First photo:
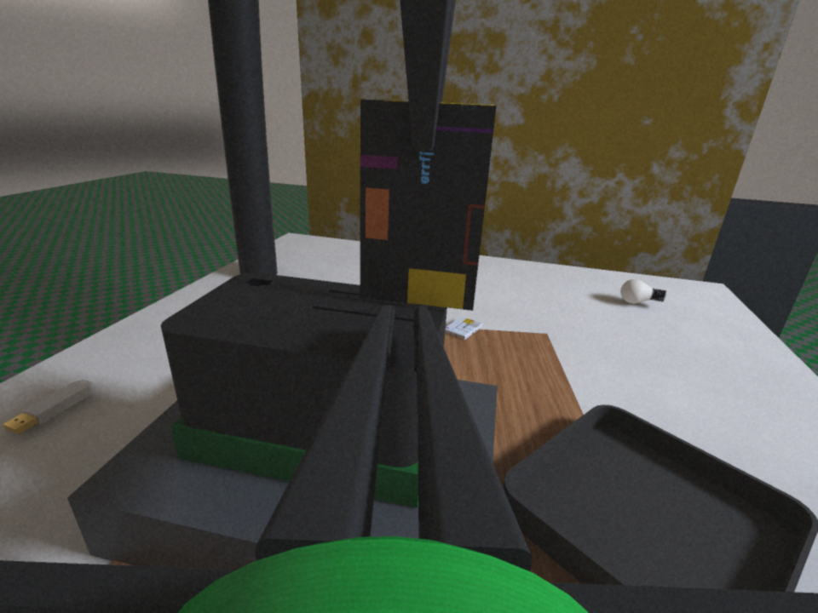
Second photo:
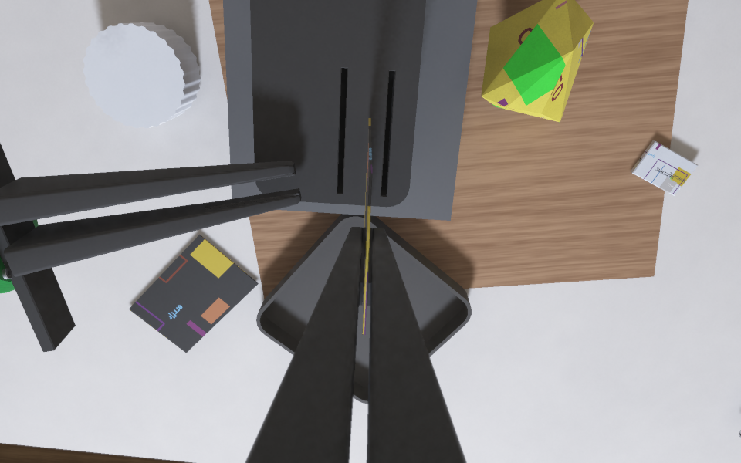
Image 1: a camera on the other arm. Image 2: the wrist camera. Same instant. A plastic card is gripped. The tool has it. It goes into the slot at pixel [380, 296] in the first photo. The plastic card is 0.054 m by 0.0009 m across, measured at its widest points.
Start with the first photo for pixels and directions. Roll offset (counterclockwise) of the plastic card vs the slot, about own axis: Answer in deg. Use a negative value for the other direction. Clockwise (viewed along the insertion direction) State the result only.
0.8
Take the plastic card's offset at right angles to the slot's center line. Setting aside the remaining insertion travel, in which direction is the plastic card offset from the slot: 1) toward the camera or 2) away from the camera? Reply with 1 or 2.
1
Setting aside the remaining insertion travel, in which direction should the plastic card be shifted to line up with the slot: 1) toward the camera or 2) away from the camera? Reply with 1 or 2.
2
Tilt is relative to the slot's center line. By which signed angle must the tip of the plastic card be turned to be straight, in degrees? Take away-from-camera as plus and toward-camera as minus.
+2.0°
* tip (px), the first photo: (415, 303)
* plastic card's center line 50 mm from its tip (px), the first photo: (421, 195)
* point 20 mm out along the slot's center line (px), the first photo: (381, 258)
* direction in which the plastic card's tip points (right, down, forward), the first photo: [-0.04, 0.92, 0.40]
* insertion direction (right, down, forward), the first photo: [-0.04, 0.90, 0.43]
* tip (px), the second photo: (367, 178)
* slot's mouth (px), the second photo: (387, 136)
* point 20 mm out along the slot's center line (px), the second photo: (387, 146)
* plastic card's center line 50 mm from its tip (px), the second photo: (367, 217)
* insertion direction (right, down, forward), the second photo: [0.03, -0.38, 0.93]
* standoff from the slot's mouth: 2 mm
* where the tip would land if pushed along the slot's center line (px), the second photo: (367, 176)
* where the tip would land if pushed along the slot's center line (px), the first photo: (415, 308)
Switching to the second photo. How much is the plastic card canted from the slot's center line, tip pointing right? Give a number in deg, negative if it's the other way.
-2.0
